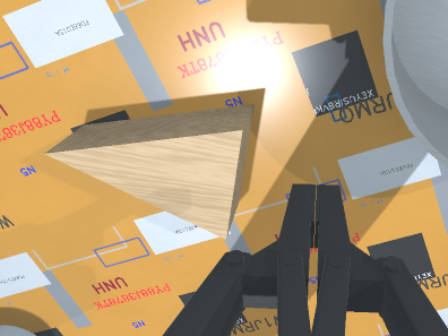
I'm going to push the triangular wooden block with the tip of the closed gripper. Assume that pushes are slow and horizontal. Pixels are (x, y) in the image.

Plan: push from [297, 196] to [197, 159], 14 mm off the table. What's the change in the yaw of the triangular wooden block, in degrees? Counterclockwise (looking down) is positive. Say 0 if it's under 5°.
0
